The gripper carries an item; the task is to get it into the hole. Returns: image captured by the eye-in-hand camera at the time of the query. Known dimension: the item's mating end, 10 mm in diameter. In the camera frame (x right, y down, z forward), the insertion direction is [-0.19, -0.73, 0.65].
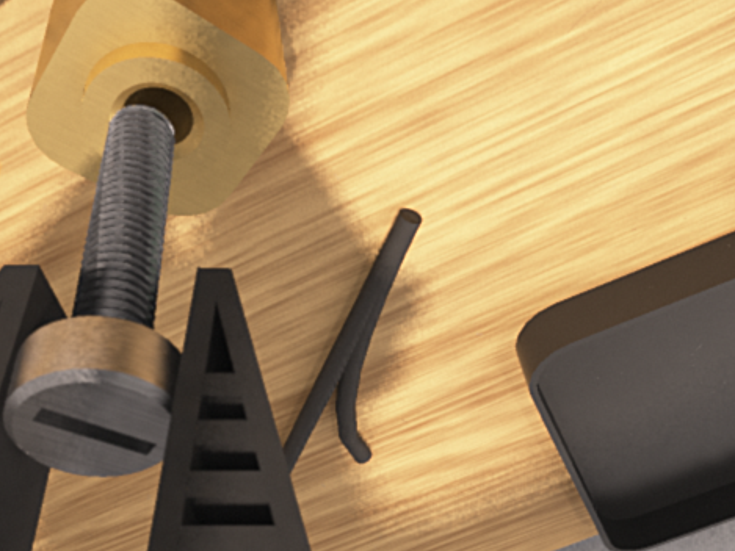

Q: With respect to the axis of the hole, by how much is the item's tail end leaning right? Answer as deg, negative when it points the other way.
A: -2
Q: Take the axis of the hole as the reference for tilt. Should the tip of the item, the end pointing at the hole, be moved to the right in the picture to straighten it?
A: No
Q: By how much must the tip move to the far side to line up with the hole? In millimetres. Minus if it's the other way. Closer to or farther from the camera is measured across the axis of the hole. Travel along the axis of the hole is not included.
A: 4.2
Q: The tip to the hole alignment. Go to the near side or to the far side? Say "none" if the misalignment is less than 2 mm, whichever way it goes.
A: Far side
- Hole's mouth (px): (157, 123)
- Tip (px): (142, 131)
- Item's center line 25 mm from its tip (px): (127, 232)
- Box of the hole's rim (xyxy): [121, 92, 193, 152]
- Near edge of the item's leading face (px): (144, 104)
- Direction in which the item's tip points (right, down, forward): [-0.15, -0.74, 0.66]
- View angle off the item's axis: 33 degrees
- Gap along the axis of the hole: 9.6 mm
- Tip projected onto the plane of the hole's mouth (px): (144, 99)
